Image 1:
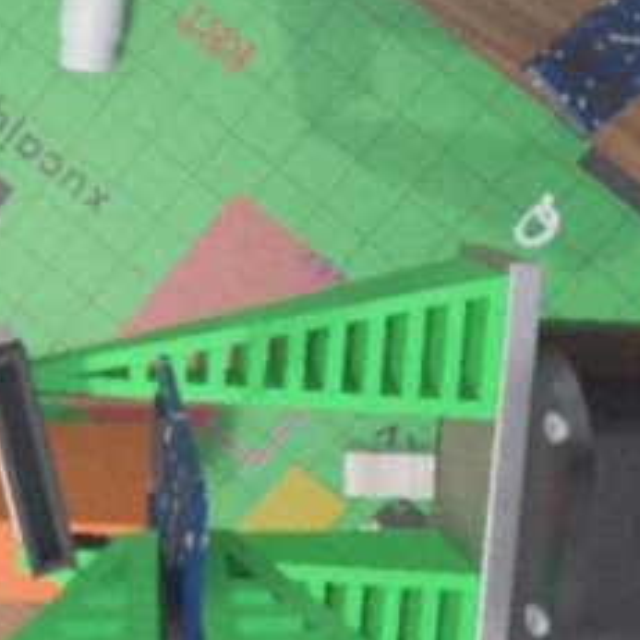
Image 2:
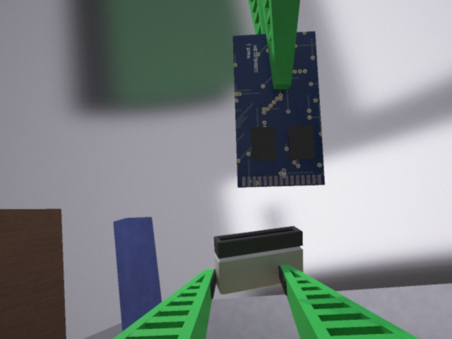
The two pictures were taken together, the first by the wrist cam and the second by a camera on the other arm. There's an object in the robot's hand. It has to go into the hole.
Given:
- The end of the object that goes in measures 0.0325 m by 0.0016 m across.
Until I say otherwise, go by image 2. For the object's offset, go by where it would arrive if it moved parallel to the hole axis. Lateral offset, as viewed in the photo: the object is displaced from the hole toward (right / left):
Right

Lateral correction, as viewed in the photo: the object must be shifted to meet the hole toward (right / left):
Left

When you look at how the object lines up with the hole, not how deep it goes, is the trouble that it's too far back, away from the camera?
No

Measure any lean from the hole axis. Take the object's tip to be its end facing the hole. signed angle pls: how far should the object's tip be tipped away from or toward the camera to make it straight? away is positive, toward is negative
+13°

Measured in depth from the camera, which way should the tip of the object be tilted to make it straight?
Away from the camera
